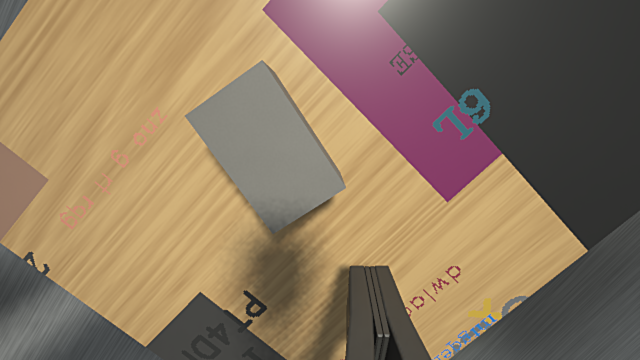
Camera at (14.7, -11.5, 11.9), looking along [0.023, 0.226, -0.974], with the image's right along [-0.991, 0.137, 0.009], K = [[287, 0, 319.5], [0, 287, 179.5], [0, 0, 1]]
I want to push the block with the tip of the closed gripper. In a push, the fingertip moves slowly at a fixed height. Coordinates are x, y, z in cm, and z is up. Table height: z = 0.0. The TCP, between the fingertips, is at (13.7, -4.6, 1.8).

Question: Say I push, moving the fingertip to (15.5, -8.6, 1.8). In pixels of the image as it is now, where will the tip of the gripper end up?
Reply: (305, 196)

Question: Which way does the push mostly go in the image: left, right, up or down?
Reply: up

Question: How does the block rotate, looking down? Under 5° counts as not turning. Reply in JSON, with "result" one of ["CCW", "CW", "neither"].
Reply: {"result": "neither"}
